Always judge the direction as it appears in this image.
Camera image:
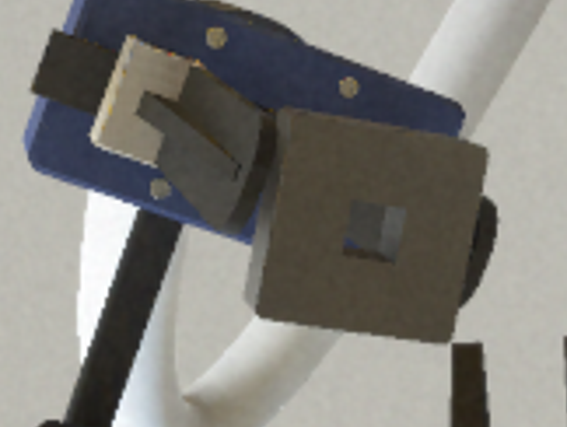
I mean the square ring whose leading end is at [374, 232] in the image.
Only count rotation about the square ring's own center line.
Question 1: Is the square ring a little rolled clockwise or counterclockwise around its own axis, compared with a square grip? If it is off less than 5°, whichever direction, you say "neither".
Counterclockwise
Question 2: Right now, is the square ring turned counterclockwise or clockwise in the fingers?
Counterclockwise
